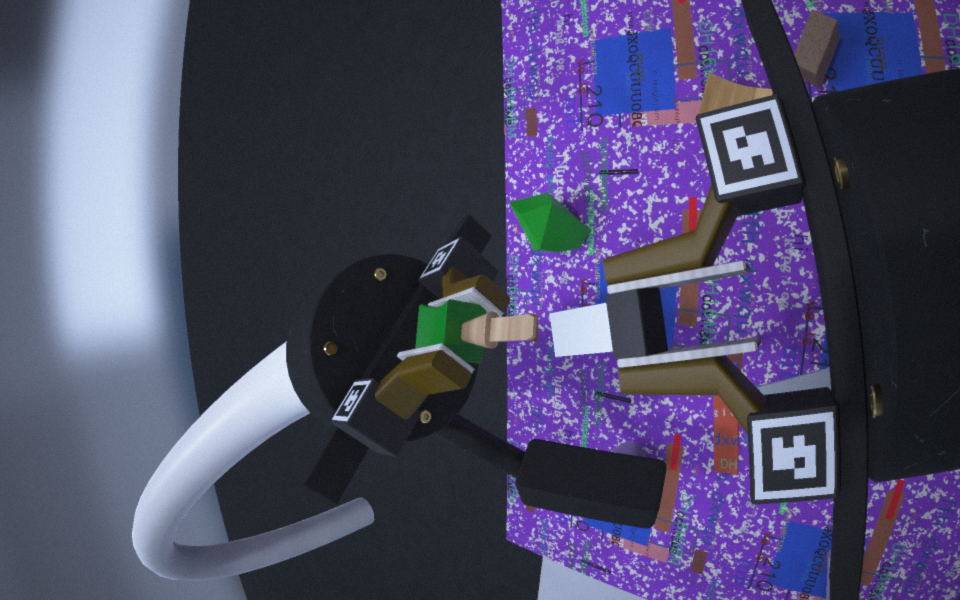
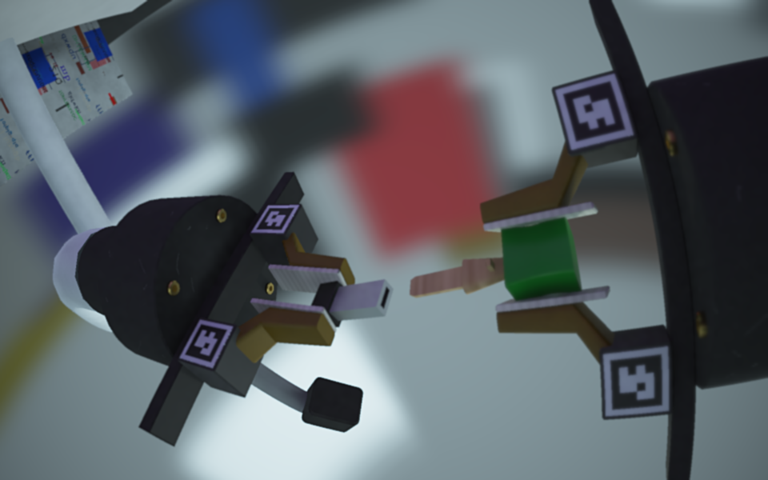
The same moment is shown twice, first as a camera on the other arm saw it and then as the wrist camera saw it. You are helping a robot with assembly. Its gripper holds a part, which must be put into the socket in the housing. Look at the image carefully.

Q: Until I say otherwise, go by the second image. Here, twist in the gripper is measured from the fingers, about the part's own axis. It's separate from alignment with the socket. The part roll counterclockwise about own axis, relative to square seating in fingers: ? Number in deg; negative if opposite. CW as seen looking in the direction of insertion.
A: -29.4

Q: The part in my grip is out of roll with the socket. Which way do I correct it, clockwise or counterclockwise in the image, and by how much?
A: Clockwise, by 12.1°.

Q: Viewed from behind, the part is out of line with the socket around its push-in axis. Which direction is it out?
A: Counterclockwise

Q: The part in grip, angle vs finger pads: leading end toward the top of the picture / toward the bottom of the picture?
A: down

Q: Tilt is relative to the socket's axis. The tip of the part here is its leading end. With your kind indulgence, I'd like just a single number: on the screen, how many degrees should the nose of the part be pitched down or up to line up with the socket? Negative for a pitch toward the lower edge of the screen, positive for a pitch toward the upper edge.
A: +2.2°

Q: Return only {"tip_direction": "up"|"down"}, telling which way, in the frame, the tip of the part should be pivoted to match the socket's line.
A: {"tip_direction": "up"}

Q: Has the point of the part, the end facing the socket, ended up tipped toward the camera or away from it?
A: Toward the camera

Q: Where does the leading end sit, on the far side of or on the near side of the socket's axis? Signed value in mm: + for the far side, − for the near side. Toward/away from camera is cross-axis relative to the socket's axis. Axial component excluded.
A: +2.1

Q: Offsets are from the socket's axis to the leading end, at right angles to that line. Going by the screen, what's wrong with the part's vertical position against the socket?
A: It's high

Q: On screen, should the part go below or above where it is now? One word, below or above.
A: below

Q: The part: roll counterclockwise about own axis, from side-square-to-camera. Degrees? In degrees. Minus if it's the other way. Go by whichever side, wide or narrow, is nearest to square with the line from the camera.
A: -30.0

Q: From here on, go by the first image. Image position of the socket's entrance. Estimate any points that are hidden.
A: (560, 334)

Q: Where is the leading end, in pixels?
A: (534, 326)

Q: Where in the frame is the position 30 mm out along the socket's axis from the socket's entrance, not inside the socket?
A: (485, 344)

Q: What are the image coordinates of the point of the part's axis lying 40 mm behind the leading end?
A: (448, 333)

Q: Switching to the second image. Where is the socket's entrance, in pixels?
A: (385, 297)

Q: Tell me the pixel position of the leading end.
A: (410, 288)

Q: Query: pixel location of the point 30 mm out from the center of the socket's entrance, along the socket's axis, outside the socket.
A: (479, 283)

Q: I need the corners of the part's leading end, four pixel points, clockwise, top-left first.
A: (410, 280), (412, 281), (411, 296), (409, 294)

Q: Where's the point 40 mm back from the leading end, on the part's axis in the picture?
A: (546, 258)

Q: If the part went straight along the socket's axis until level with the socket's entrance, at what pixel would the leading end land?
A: (388, 291)

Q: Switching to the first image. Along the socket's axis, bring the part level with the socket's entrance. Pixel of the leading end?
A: (557, 323)
